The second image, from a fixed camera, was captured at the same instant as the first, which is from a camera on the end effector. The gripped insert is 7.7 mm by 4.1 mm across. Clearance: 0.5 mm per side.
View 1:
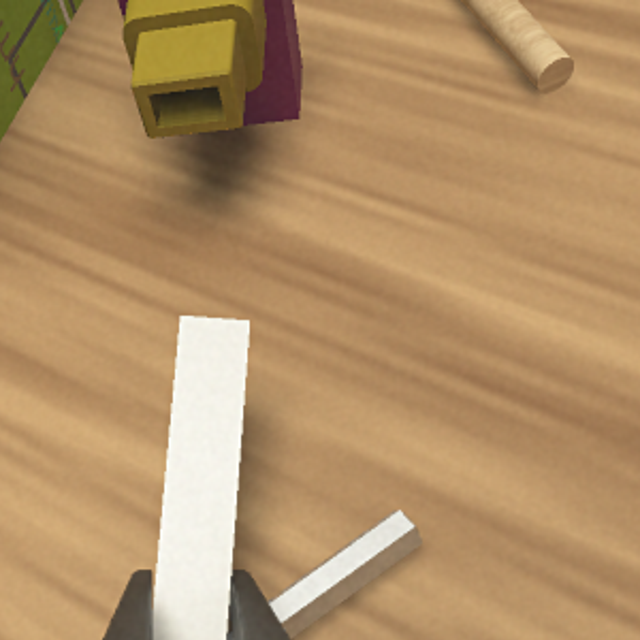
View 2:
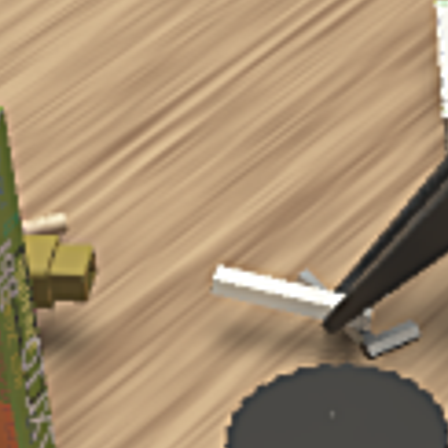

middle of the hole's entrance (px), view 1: (187, 107)
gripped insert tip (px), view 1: (214, 325)
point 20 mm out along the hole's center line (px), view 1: (172, 233)
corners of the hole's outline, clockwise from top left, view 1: (147, 95), (217, 85), (225, 120), (158, 128)
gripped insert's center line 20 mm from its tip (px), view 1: (200, 497)
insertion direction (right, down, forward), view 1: [0.09, -0.90, 0.43]
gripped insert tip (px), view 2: (214, 279)
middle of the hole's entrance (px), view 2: (90, 273)
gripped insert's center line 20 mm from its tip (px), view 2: (293, 298)
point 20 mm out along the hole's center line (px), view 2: (169, 276)
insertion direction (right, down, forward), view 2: [-0.97, 0.01, 0.26]
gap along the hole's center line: 30.0 mm
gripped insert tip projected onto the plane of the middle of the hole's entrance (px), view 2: (96, 275)
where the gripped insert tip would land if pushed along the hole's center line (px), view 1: (232, 129)

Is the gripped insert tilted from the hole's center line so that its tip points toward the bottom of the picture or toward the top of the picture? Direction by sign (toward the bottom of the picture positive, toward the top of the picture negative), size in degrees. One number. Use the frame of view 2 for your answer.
-11

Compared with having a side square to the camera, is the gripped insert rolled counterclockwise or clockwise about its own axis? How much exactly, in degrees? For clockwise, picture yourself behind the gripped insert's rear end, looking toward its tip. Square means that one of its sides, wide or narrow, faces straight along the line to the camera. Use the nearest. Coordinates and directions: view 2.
Unclear from this view: somewhere between 5° clockwise and 50° counterclockwise. I'd look again from closer, or from another side.

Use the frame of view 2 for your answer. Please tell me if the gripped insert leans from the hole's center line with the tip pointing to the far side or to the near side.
near side

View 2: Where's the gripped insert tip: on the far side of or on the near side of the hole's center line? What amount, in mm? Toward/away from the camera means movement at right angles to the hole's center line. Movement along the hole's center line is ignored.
far side, 6.4 mm

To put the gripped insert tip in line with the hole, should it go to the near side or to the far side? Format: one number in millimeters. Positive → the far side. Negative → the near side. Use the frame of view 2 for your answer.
-6.4

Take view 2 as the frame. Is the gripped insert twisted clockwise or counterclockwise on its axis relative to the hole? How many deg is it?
clockwise, 14°

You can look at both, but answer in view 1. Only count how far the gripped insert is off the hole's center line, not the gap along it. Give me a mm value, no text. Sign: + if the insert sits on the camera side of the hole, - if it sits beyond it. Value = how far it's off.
-2.7
